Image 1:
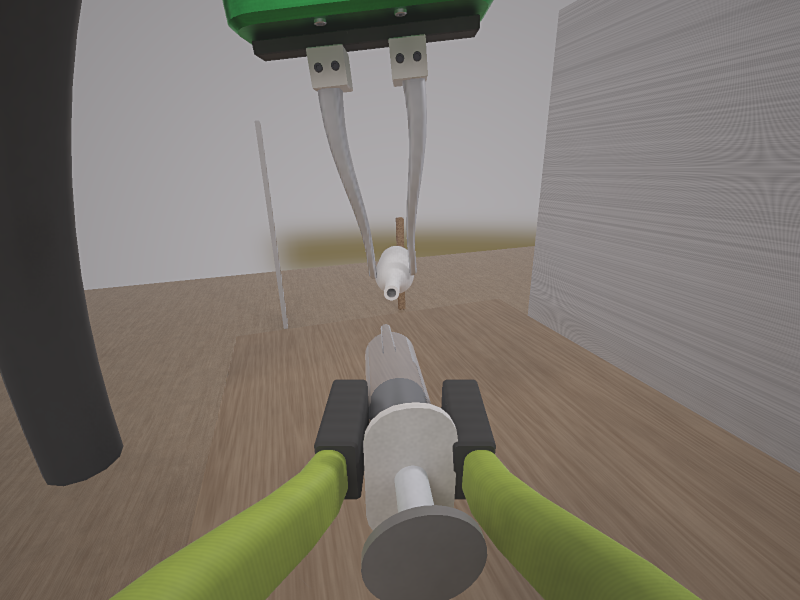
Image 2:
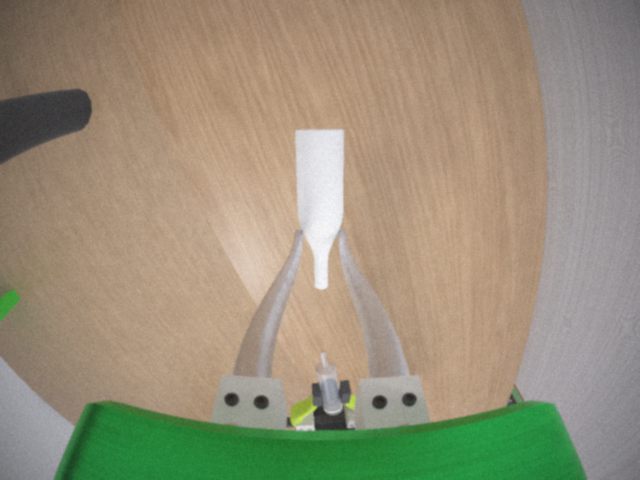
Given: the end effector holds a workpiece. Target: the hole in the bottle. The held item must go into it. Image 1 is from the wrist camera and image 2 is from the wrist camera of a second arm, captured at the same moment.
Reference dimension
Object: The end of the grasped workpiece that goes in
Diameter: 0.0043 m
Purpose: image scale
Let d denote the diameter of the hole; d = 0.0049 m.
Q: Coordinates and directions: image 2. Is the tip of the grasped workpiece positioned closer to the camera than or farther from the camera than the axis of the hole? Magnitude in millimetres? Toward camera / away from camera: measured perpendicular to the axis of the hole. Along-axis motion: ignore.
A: closer, 1 mm

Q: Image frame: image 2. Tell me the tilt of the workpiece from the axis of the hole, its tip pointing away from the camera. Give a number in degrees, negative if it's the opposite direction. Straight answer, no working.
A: -4.3

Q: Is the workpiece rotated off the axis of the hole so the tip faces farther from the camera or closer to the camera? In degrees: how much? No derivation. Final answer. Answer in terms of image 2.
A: closer, 4.3°

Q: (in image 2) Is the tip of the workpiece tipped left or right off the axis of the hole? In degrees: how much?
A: left, 6.6°

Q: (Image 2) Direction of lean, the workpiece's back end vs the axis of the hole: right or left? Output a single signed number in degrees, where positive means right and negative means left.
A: 6.6

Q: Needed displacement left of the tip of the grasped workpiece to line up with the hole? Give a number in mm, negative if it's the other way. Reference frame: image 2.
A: 0

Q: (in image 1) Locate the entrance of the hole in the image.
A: (391, 292)

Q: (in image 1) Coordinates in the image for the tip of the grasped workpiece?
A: (385, 328)

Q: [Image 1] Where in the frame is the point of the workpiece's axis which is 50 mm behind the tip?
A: (400, 417)

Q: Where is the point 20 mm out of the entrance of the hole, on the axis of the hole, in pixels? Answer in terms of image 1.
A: (389, 303)

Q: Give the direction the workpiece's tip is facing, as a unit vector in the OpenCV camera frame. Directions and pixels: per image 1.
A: [-0.12, -0.31, 0.94]

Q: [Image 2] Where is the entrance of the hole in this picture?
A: (321, 285)

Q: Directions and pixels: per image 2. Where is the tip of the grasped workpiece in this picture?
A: (322, 351)

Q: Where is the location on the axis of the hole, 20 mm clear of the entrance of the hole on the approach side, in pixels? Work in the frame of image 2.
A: (321, 311)

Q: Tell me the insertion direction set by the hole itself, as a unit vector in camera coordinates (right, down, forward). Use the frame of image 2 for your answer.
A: [-0.01, -0.92, -0.39]

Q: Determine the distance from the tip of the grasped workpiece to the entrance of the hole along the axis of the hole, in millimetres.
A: 56 mm

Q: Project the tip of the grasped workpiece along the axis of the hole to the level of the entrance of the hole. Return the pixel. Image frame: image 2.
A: (321, 286)

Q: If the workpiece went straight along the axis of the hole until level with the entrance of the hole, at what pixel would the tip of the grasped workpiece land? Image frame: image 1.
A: (391, 290)

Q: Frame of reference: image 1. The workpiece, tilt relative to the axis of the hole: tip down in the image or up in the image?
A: up

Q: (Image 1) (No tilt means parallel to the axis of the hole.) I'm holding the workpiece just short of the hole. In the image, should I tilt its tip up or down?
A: Down
